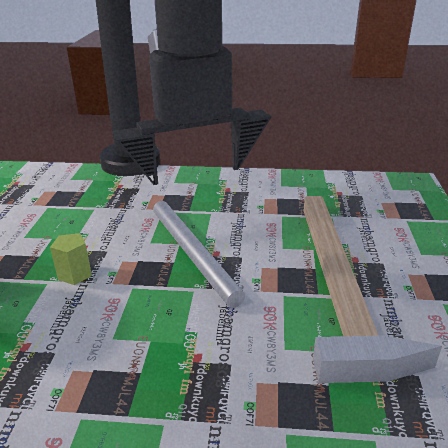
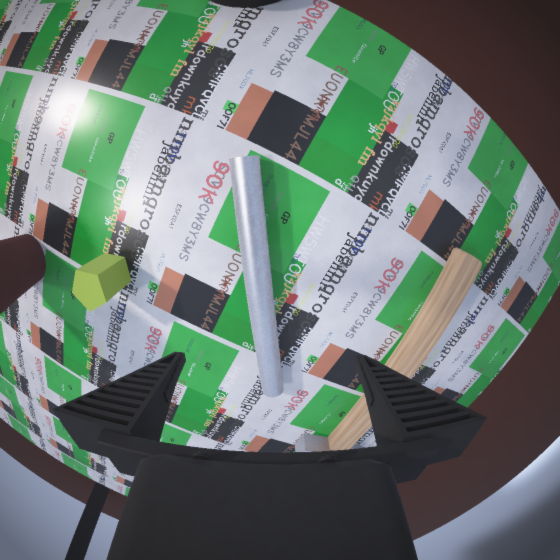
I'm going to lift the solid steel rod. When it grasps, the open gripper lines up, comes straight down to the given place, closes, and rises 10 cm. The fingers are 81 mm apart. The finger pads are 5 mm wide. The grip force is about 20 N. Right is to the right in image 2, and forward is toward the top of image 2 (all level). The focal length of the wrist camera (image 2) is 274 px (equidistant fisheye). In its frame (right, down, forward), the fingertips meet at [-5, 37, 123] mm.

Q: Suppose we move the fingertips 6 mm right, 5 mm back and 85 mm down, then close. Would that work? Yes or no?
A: Yes

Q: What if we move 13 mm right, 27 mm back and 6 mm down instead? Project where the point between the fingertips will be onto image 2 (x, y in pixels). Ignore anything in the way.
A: [294, 391]

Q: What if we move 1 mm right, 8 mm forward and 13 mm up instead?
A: [270, 364]
